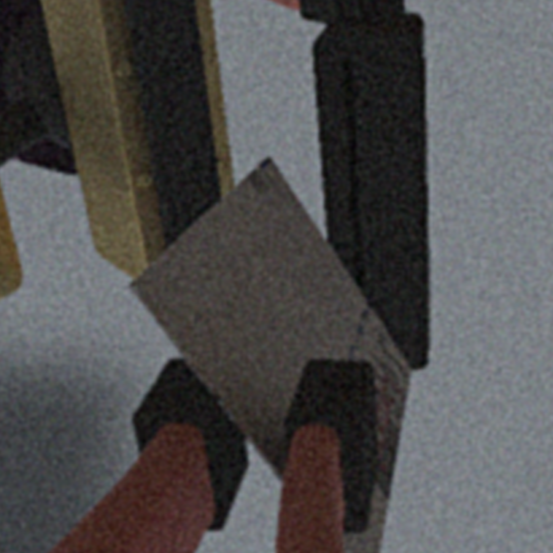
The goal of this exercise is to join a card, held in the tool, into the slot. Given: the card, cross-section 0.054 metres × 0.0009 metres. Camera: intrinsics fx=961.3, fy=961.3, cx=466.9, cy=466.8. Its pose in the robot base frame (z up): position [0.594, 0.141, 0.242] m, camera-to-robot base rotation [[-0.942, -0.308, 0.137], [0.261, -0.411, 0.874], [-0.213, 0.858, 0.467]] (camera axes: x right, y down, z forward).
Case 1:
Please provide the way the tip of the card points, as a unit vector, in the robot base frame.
[0.25, 0.97, 0.01]
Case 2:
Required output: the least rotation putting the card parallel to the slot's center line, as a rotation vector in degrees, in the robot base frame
[-3, 1, -3]
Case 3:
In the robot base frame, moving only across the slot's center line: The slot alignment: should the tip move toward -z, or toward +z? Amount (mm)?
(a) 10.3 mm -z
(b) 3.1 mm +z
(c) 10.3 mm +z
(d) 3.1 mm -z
a
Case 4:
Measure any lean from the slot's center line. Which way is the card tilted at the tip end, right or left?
Right
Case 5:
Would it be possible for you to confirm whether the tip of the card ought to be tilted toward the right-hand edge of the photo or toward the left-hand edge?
It ought to be tilted toward the left-hand edge.
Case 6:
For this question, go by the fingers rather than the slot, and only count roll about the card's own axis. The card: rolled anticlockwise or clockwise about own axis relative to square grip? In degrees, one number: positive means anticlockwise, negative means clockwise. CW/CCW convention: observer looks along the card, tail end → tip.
31.4
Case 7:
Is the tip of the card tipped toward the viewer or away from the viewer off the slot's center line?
away
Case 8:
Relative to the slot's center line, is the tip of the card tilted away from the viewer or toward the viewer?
away
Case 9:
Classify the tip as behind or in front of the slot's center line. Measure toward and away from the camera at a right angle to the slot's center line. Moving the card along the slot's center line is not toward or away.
behind
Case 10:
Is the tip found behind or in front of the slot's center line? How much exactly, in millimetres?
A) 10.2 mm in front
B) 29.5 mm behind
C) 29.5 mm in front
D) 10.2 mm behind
D
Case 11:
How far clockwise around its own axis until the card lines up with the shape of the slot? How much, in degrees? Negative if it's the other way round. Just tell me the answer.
30.8
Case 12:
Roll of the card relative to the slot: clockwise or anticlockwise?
anticlockwise
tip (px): (342, 268)
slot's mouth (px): (354, 189)
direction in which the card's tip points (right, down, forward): [0.02, -0.47, 0.88]
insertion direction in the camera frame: [-0.02, -0.53, 0.85]
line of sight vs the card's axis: 18.3°
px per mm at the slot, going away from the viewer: 4.3
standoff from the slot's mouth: 23.3 mm
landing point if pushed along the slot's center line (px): (351, 233)
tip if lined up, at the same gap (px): (346, 221)
